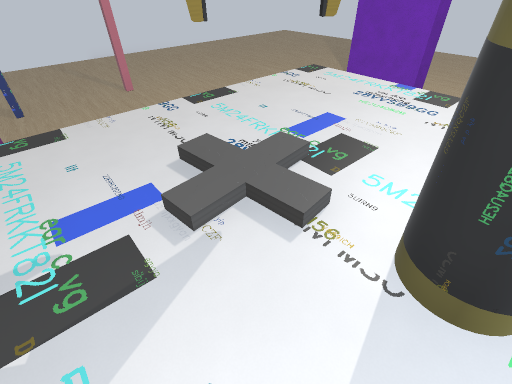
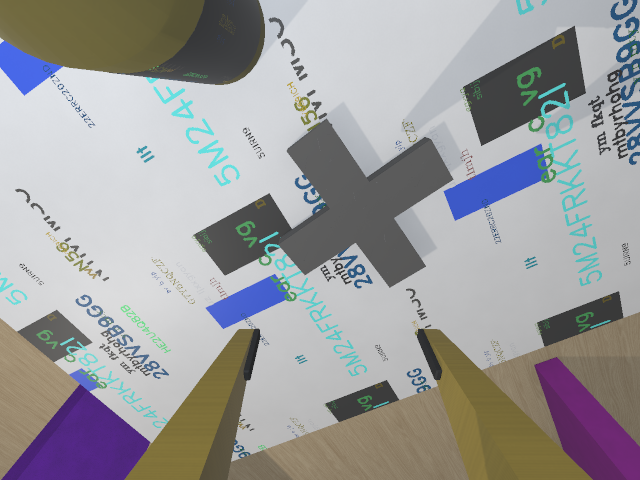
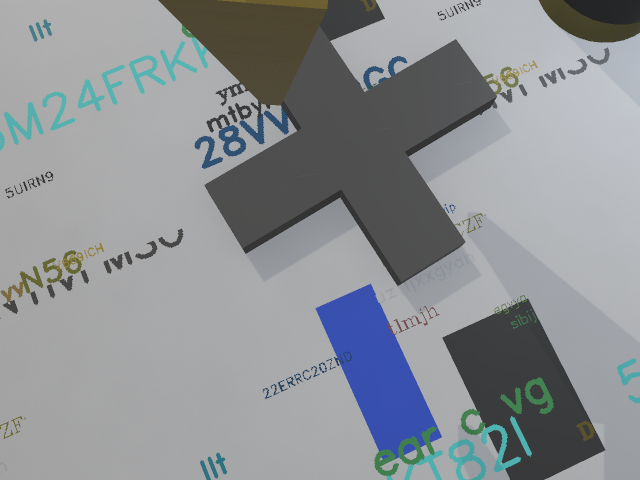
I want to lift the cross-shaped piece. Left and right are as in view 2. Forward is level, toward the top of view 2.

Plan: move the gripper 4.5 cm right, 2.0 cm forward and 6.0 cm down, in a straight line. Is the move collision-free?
Yes.

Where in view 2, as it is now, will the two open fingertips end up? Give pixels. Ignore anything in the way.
[353, 233] and [469, 234]

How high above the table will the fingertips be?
3.4 cm
